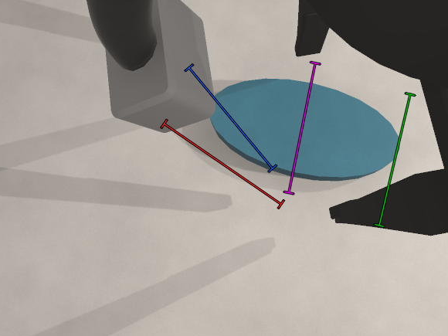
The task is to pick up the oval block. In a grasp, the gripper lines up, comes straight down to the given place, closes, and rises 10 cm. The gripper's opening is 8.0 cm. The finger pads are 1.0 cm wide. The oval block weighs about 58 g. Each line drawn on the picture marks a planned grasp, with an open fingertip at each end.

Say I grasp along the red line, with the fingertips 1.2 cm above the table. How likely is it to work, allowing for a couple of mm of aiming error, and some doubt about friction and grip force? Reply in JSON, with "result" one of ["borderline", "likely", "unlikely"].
{"result": "unlikely"}
